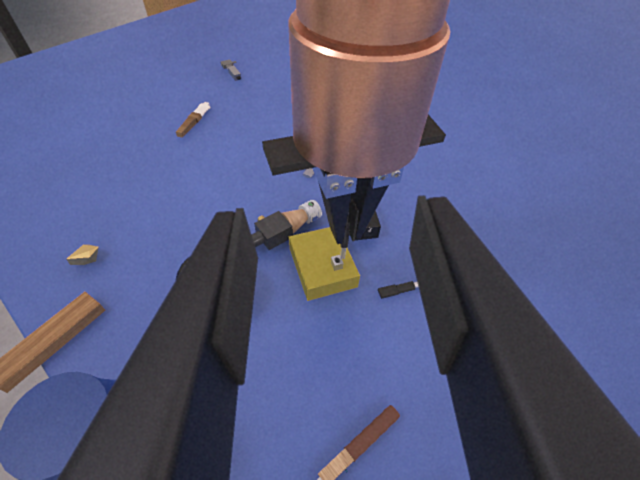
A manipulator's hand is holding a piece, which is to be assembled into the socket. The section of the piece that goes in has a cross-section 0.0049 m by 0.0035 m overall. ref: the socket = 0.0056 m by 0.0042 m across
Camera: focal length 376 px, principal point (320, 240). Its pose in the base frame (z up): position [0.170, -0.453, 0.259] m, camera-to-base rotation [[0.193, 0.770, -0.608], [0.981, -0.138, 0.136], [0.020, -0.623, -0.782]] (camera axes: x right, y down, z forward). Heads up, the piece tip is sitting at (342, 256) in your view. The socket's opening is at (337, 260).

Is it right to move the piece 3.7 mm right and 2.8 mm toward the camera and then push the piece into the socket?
Not yet. That move goes the wrong way. Twist the piece 13° counterclockwise, as seen from its top. Shift the piece 3.7 mm left and 2.8 mm toward the camera. Then push it straight in.

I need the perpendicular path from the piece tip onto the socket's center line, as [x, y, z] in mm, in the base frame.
[1.5, -4.4, 0.0]

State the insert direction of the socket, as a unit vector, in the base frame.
[0.00, 0.00, -1.00]

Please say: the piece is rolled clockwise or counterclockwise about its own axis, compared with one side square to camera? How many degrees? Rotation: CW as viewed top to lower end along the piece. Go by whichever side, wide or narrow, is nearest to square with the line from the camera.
Can't tell exactly from this view: probably between 3° counterclockwise and 48° counterclockwise. A closer look or another angle would help.

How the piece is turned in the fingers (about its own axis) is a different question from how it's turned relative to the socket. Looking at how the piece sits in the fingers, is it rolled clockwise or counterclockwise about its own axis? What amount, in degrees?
Hard to tell from this view: somewhere between 23° clockwise and 22° counterclockwise. I'd look again from closer, or from another side.

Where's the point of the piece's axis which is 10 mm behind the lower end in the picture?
(343, 248)

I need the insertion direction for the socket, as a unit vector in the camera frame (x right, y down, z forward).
[-0.02, 0.62, 0.78]

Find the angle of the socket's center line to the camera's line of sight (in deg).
36°

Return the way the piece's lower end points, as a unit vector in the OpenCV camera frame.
[-0.02, 0.62, 0.78]

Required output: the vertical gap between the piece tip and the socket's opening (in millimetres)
1.3 mm

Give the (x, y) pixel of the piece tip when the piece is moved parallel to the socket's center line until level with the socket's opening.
(342, 257)

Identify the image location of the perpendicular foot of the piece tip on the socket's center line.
(337, 259)
